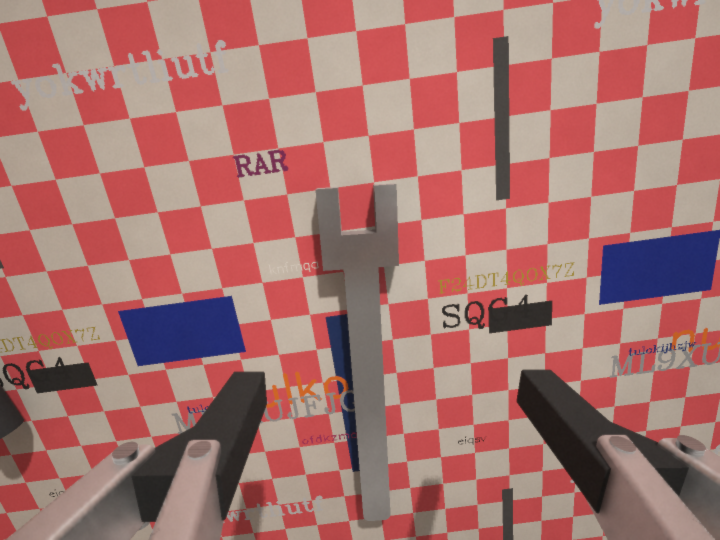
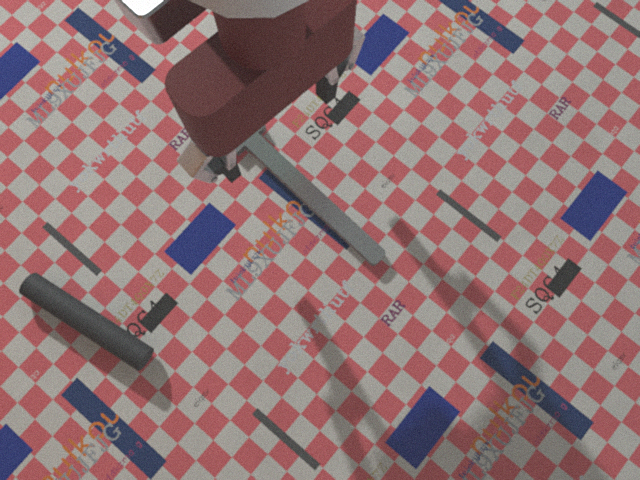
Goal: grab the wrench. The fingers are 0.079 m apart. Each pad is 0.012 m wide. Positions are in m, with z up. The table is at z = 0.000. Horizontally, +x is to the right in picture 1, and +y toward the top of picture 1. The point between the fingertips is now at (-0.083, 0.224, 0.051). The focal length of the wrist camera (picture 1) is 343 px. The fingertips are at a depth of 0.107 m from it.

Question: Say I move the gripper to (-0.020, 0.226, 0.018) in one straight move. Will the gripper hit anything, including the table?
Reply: No.

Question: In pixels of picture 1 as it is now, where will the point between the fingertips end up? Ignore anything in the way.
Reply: (537, 331)

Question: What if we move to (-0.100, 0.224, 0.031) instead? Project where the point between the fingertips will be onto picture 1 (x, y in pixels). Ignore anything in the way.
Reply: (340, 354)

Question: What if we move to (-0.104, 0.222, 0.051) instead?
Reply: (327, 394)

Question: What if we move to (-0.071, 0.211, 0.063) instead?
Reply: (439, 449)

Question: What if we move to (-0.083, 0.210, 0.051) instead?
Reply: (392, 425)

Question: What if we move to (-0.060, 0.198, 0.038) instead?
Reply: (449, 425)

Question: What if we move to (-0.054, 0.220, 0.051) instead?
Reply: (484, 397)

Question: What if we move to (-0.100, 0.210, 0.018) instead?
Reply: (342, 369)
